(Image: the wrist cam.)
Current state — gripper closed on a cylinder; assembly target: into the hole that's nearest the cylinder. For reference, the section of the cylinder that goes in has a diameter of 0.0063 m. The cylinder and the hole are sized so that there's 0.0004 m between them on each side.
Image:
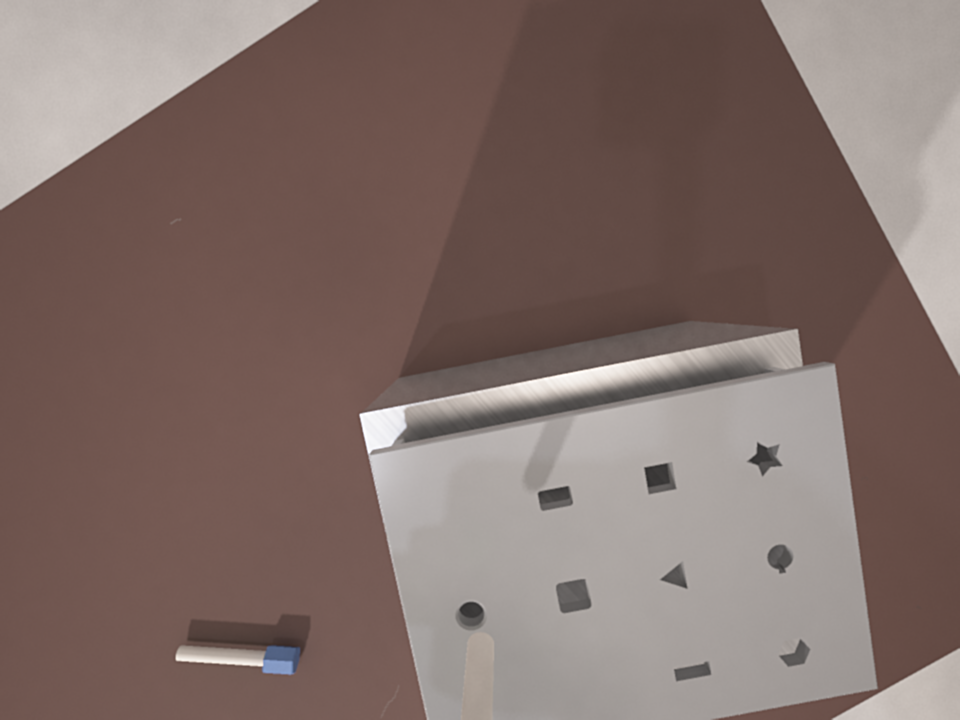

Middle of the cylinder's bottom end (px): (480, 643)
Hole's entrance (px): (471, 615)
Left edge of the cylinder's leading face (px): (467, 643)
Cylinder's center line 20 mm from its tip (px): (476, 715)
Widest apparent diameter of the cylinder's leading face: 26 px
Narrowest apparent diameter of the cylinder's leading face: 23 px
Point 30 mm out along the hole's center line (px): (469, 693)
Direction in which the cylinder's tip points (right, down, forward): [0.04, -0.22, 0.97]
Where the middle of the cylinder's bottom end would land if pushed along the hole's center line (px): (480, 604)
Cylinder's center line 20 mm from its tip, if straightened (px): (481, 704)
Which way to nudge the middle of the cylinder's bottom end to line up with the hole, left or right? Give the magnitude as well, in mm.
Left, 2 mm
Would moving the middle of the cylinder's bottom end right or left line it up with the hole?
Left
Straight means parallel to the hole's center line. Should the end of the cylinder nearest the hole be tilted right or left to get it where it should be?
left
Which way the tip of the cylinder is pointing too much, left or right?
It points too much to the right.
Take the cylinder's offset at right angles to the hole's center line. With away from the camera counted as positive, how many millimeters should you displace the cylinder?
3 mm
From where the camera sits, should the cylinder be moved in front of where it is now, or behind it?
behind
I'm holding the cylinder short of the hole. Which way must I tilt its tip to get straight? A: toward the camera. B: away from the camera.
B
